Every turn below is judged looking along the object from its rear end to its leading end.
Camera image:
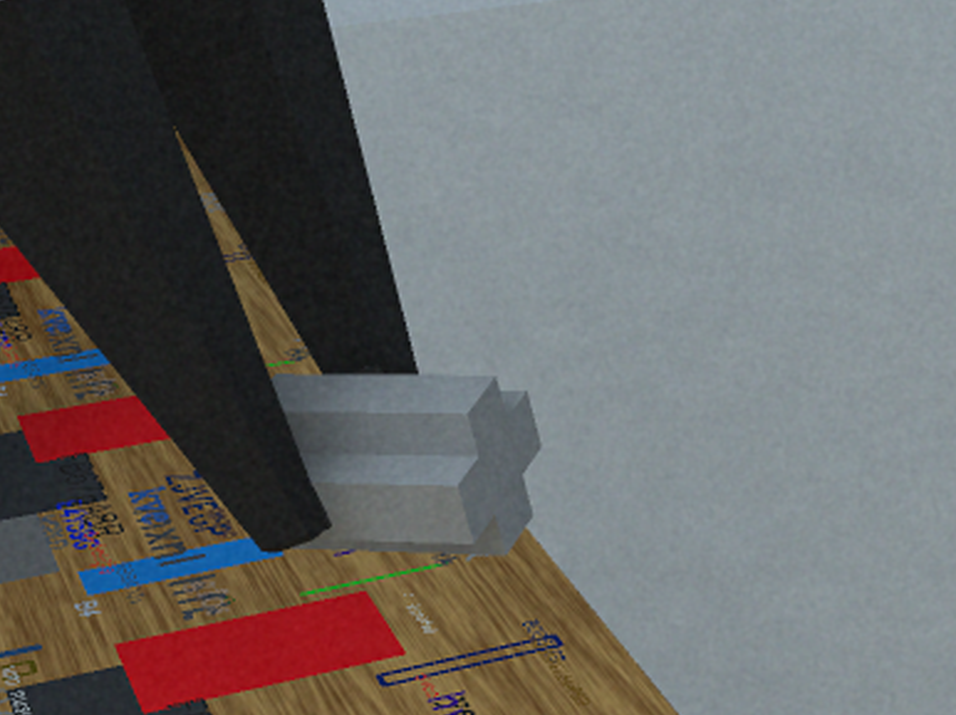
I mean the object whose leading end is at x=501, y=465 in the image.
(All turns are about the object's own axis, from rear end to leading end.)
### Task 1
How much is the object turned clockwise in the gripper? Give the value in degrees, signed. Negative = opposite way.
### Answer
+11.2
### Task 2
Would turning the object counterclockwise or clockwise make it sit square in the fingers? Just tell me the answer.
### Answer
counterclockwise
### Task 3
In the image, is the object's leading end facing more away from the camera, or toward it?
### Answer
toward
